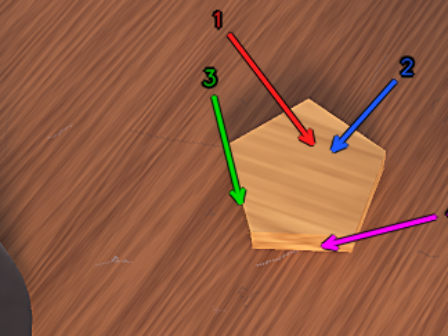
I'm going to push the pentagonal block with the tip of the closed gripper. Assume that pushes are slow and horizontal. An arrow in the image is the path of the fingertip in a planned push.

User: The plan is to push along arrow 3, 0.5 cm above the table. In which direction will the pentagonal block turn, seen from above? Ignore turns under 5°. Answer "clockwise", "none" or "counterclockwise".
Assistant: counterclockwise
